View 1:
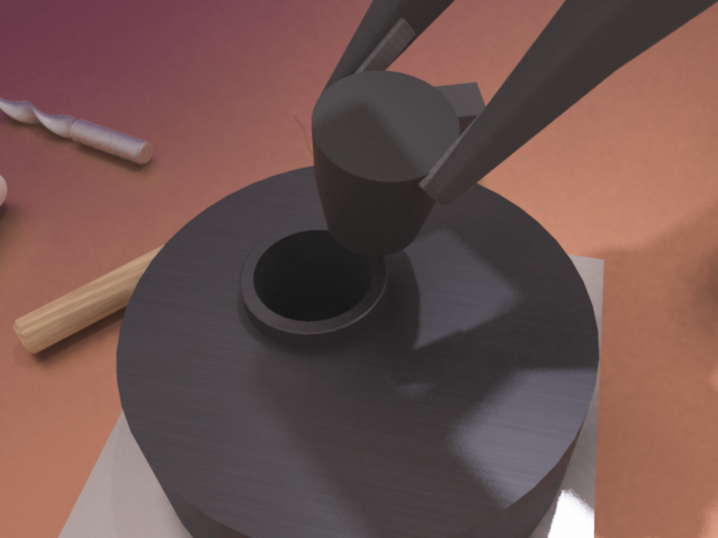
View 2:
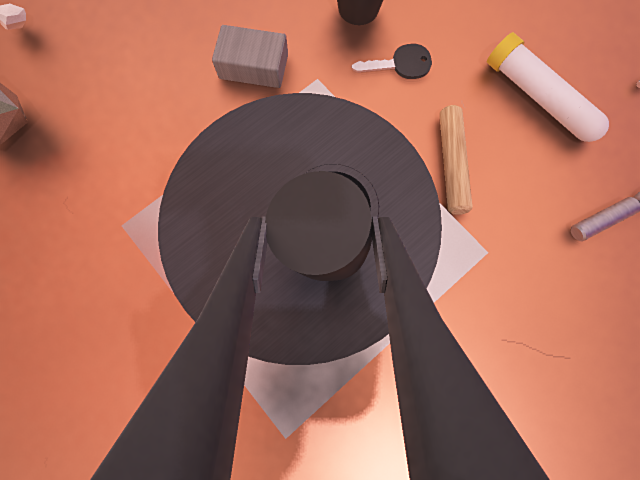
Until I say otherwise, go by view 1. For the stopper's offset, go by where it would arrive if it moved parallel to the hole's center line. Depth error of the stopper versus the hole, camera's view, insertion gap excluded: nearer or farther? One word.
farther
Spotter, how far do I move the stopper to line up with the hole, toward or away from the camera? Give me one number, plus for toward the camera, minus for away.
+11.3 mm
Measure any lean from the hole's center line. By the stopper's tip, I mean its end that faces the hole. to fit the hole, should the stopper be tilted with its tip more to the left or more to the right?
right
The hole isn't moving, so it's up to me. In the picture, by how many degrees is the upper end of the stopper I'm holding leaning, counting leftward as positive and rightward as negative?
-5°
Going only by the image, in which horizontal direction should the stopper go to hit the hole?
Leftward
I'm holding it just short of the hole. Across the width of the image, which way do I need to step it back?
To the left.
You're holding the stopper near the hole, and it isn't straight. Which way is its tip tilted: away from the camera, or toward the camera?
away
